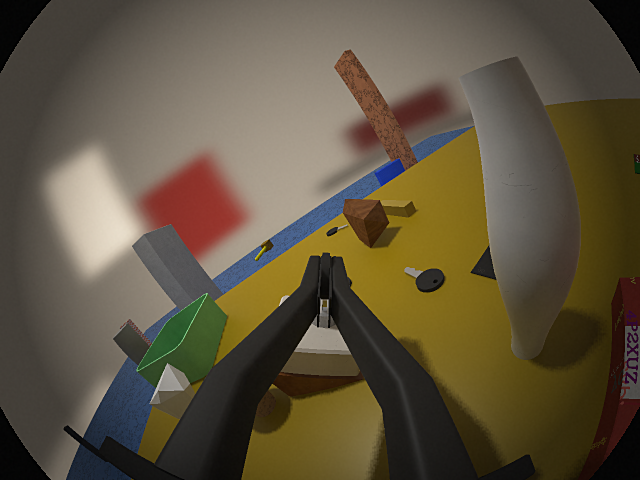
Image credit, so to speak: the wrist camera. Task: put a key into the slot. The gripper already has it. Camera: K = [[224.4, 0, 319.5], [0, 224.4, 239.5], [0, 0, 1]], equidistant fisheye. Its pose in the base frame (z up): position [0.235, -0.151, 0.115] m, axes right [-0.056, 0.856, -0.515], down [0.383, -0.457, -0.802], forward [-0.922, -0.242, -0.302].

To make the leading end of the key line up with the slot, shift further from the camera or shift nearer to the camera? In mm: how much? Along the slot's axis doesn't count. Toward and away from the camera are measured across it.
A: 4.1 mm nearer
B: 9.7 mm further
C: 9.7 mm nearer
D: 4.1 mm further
D
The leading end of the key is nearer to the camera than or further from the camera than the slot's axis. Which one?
Nearer
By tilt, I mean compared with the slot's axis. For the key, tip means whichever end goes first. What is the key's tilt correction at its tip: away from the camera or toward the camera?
The tip needs 18° toward the camera.
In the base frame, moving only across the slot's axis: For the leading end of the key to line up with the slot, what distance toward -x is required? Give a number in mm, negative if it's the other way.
+4.1
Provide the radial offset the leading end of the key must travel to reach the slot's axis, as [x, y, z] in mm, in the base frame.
[-4.1, -0.1, 0.1]
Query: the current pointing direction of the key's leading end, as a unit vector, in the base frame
[-0.31, -0.50, -0.81]
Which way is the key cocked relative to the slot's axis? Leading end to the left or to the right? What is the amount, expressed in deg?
0°
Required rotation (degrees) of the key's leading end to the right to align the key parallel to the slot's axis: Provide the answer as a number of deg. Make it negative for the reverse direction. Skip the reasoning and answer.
0
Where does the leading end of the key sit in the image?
(324, 309)
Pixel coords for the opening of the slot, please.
(324, 305)
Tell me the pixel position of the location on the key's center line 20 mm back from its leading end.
(325, 289)
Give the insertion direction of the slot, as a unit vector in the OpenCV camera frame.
[-0.02, 0.92, 0.38]
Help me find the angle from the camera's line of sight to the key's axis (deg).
32°
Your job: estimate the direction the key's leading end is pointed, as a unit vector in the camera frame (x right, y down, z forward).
[0.00, 0.76, 0.65]
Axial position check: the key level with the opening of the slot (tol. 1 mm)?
Yes
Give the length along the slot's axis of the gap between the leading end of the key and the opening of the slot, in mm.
0.6 mm
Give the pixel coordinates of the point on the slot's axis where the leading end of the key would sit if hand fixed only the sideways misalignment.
(324, 305)
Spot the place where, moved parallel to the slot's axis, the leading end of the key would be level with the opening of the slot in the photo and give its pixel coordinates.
(324, 310)
